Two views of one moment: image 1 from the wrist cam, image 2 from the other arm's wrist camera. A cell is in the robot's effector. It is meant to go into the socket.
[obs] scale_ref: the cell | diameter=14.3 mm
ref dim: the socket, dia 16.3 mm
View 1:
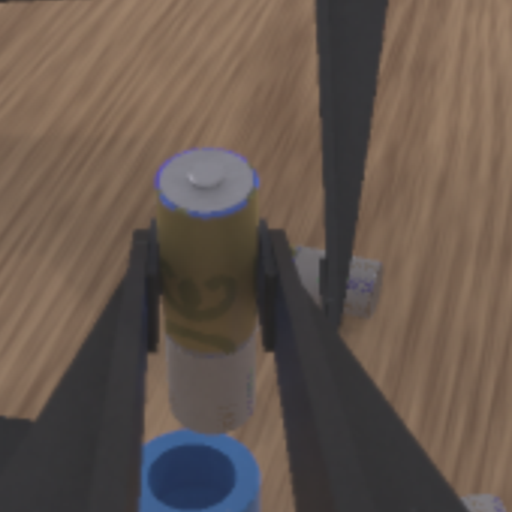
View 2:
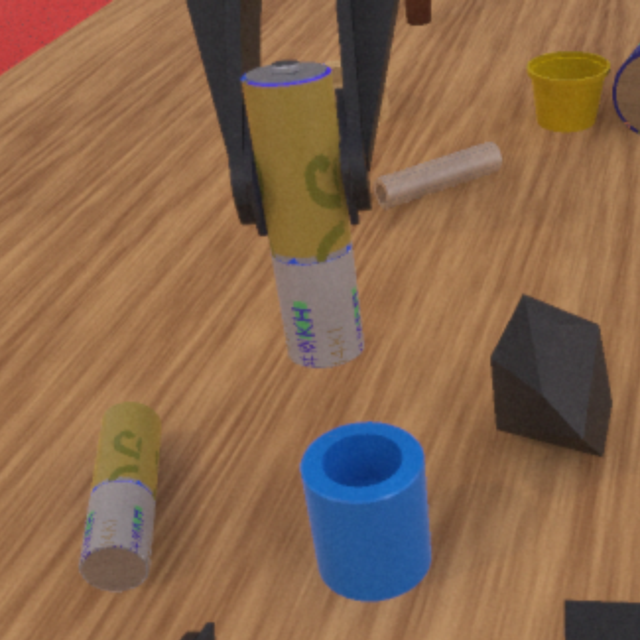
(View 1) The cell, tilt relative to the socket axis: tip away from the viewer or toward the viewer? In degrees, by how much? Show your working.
Tip at (212, 401)
50 mm back along its center line: (206, 179)
If it were straight, that would be at (202, 155)
The difference has a component of 22.7 px toward the viewer
At about 4.12 px/mm, that's 22.7 / 4.12 = 5.5 mm
Its rear end leans asin(5.5 / 50) = 6° that way, so its tip points away from the viewer
Final answer: 6 deg away
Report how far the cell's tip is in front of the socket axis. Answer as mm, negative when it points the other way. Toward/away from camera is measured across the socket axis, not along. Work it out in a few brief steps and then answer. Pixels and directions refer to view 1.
View 1: tip at (212, 401), socket at (191, 476)
View 2: tip at (326, 350), socket at (362, 459)
Let g be the gap along the axis, d the offset away from view 1's camera, and s the offset to the right in view 1
s ≈ 4.2 mm
In view 1 it looks 12.3 mm out along the axis: 0.64 g + 0.77 d - 0.01 s = 12.3
In view 2 it looks 21.0 mm out along the axis: 0.76 g - 0.65 d + 0.02 s = 21.0
Solving: g = 24.1 mm, d = -4.0 mm
Final answer: 4.0
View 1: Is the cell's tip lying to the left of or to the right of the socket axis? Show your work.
Tip at (212, 401), socket at (191, 476)
Gap along the axis ≈ 24.1 mm
Pushed straight in, it lands at (216, 492)
Its miss has a component of 23.3 px to the right
Scale that way ≈ 5.54 px/mm
Offset = 23.3 / 5.54 = 4.2 mm
Final answer: right
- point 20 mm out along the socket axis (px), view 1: (187, 402)
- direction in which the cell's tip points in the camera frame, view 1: [0.03, 0.82, 0.57]
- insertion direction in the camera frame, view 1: [0.04, 0.88, 0.47]
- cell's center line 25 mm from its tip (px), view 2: (307, 222)
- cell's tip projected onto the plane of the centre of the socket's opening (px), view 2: (340, 448)
